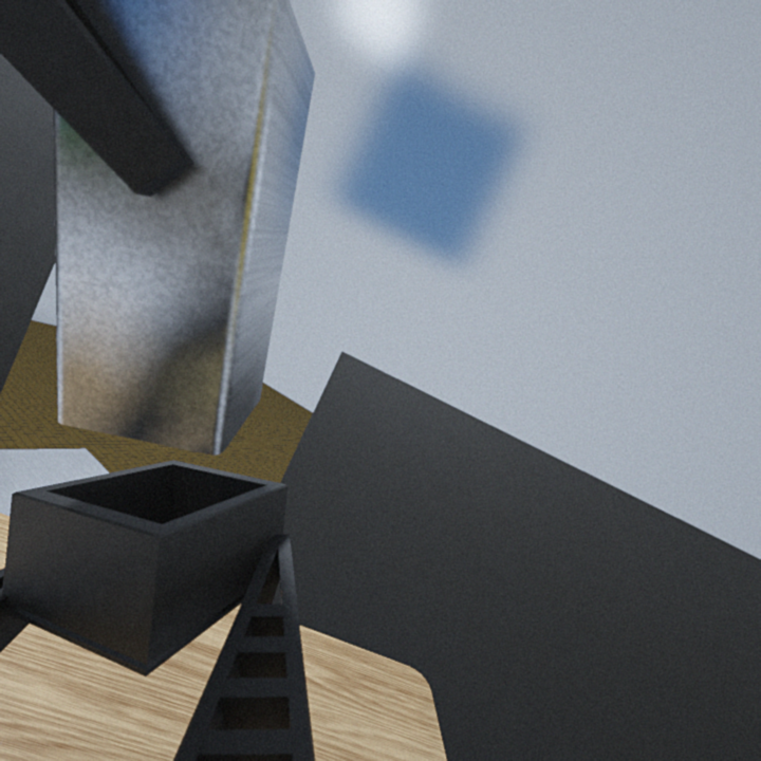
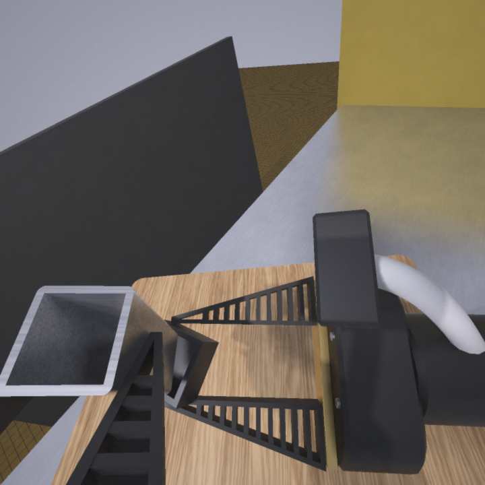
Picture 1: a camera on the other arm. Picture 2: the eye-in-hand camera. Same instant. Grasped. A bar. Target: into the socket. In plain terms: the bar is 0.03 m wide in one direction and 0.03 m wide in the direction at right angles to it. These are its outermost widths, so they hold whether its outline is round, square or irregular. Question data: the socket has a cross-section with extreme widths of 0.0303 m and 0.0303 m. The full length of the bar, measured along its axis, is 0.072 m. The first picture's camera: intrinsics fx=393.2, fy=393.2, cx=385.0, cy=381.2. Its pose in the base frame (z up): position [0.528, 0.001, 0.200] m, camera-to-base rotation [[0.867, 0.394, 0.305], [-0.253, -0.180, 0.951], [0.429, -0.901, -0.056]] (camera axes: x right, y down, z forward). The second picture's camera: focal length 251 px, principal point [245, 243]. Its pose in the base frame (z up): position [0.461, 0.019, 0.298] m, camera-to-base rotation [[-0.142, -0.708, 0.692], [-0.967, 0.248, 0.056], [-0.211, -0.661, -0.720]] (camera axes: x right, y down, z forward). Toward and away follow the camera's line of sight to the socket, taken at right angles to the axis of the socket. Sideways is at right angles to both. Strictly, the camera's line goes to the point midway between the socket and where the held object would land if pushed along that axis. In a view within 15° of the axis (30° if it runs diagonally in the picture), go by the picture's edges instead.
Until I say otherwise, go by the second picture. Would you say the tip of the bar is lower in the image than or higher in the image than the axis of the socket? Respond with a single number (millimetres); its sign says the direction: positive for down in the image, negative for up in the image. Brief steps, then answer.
Tip at [146, 361], socket at [165, 360]
Gap along the axis ≈ 17.9 mm
Pushed straight in, it lands at [165, 360]
Its miss has a component of 0.1 px down in the image
Scale that way ≈ 1.85 px/mm
Offset = 0.1 / 1.85 = 0.1 mm
Answer: 0.1
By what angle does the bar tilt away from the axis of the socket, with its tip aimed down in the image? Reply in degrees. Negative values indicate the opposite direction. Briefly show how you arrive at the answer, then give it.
Tip at [146, 361]
50 mm back along its center line: [104, 346]
If it were straight, that would be at [56, 367]
The difference has a component of 18.0 px up in the image
At about 3.09 px/mm, that's 18.0 / 3.09 = 5.8 mm
Its rear end leans asin(5.8 / 50) = 7° that way, so its tip points down in the image
Answer: 7
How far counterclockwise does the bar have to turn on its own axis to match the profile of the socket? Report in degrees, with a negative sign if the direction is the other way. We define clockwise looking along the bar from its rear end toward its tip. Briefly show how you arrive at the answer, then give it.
Across its tip, its midline runs from [140, 394] to [151, 332]
Matched to the socket, that would run from [128, 391] to [162, 334]
So it's rolled about 24° counterclockwise
Answer: -24
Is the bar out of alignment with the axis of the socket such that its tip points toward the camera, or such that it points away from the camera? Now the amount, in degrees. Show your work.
Tip at [146, 361]
50 mm back along its center line: [104, 346]
If it were straight, that would be at [56, 367]
The difference has a component of 36.9 px toward the camera
At about 2.2 px/mm, that's 36.9 / 2.2 = 16.8 mm
Its rear end leans asin(16.8 / 50) = 20° that way, so its tip points away from the camera
Answer: away, 20°
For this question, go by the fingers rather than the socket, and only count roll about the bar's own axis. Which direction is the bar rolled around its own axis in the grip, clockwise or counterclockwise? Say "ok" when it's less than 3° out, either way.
ok
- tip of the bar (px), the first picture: [176, 407]
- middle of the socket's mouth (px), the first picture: [168, 487]
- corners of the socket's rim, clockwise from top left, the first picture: [45, 490], [172, 464], [267, 484], [161, 524]
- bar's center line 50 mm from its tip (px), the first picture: [199, 159]
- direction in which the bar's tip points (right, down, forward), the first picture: [-0.26, 0.91, 0.33]
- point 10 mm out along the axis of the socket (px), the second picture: [155, 360]
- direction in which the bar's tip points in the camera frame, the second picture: [-0.04, 0.51, 0.86]
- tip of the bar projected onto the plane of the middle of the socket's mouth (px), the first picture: [168, 487]
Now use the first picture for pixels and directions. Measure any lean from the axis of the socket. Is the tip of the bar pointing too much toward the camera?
No
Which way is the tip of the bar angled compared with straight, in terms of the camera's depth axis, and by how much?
Away from the camera, 21°
